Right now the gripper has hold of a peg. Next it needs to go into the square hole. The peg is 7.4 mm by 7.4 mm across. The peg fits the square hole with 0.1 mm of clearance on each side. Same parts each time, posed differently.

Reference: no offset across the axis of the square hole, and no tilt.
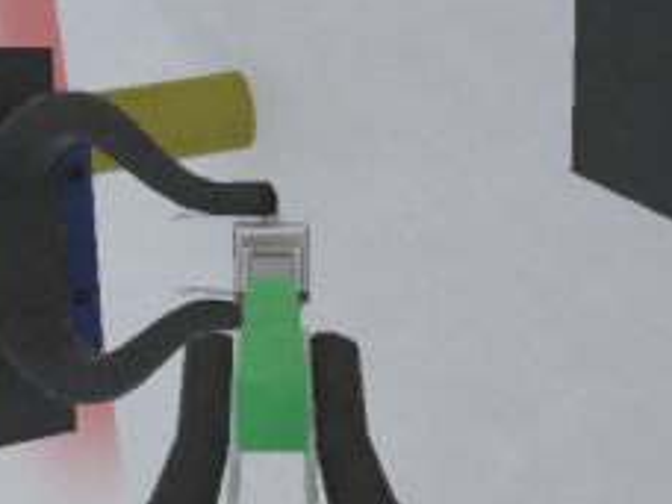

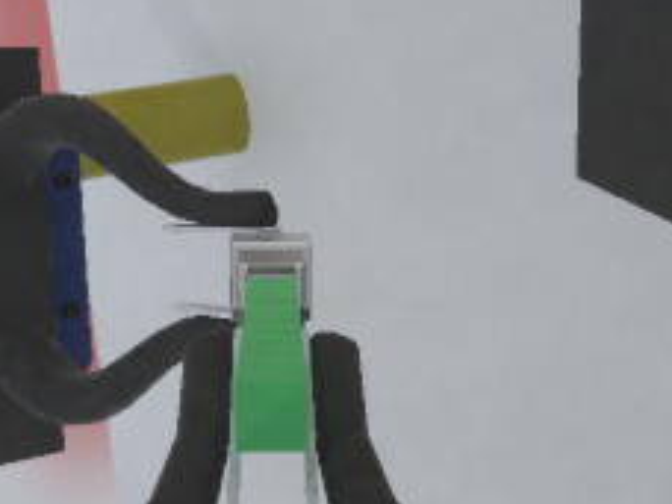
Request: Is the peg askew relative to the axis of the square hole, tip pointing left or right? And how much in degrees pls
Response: 0°
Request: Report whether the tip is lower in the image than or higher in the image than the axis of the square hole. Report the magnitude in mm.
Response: 0.1 mm lower
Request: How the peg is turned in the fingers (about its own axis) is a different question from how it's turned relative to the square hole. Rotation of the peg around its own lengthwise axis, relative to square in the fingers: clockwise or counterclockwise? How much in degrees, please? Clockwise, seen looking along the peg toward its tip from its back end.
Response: 0°
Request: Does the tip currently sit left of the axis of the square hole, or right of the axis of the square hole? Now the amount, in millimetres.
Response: 0.0 mm
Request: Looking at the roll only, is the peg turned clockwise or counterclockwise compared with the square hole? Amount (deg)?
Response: 0°
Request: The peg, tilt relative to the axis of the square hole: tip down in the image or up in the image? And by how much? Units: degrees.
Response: 0°
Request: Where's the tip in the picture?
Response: (271, 302)
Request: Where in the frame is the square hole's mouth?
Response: (271, 298)

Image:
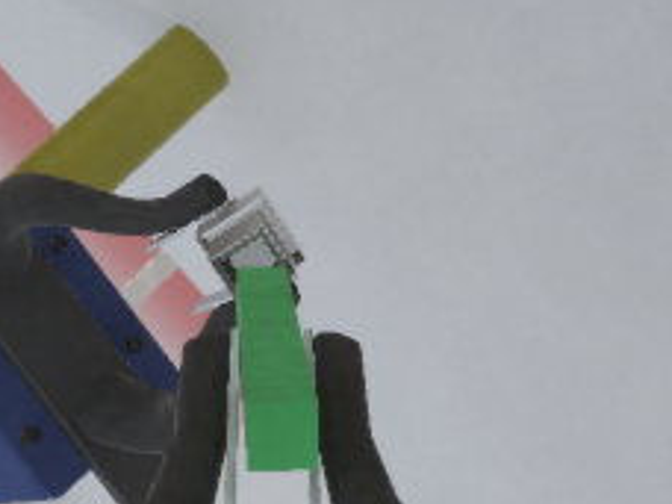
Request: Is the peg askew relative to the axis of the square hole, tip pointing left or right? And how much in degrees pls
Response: 0°
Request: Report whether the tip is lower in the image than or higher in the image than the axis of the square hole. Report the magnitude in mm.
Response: 1.2 mm lower
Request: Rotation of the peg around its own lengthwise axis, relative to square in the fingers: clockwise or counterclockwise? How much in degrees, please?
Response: 0°
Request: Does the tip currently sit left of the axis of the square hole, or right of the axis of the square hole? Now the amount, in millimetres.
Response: 0.9 mm right
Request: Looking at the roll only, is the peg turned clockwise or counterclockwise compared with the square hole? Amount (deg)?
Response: 33° clockwise
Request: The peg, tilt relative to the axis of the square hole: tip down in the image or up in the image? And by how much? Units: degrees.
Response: 0°
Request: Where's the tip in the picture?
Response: (261, 290)
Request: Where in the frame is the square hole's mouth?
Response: (253, 269)
